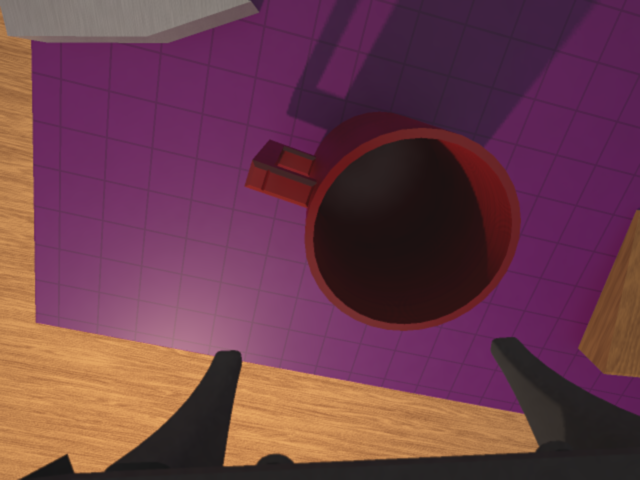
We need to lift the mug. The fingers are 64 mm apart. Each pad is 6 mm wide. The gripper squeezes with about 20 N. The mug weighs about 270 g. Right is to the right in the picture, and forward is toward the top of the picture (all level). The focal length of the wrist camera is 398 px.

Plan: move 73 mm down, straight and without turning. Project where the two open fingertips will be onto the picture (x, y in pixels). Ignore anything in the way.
(270, 249) and (420, 242)

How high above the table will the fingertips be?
94 mm

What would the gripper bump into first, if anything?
Nothing
